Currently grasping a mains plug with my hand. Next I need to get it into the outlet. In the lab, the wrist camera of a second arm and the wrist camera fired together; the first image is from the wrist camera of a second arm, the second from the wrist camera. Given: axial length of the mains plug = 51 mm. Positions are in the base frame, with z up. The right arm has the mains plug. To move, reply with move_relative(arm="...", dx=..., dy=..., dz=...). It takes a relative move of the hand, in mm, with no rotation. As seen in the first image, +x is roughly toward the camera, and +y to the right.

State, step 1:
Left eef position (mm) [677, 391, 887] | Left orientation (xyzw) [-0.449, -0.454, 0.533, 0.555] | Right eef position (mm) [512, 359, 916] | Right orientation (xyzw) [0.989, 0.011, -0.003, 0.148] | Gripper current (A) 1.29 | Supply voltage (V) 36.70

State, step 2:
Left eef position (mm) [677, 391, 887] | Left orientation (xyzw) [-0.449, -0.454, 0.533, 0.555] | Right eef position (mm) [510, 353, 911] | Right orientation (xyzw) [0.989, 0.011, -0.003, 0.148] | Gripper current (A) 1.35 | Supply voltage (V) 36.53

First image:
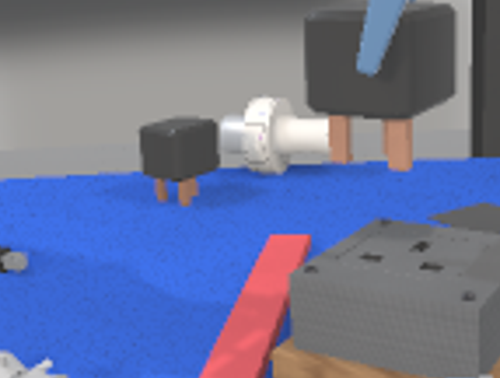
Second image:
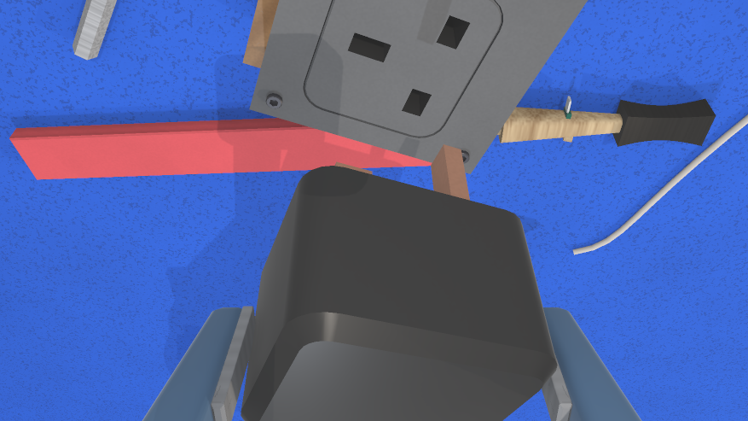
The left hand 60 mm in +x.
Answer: move_relative(arm="left", dx=60, dy=0, dz=0)
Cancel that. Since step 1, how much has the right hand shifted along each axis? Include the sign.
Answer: [-2, -6, -5]
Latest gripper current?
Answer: 1.35 A
